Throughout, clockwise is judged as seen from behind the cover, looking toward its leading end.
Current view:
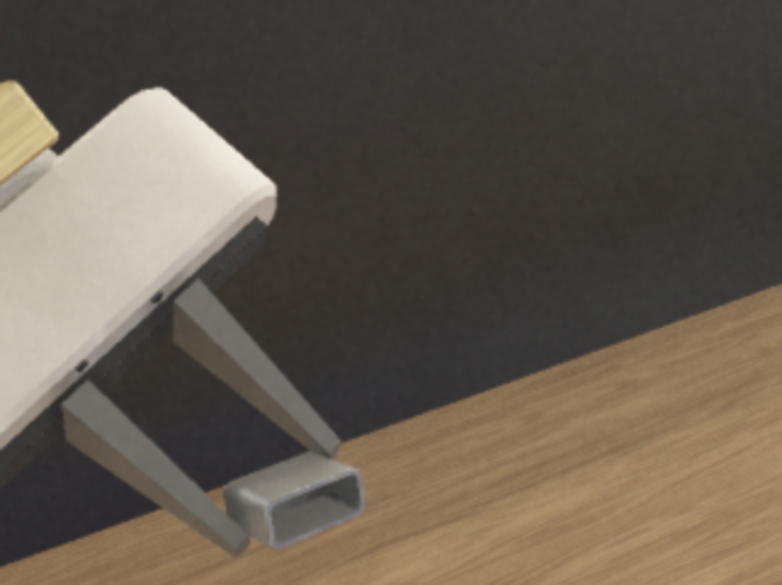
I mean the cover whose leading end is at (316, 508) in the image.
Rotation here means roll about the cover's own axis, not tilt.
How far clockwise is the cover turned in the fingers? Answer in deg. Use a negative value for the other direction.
-26
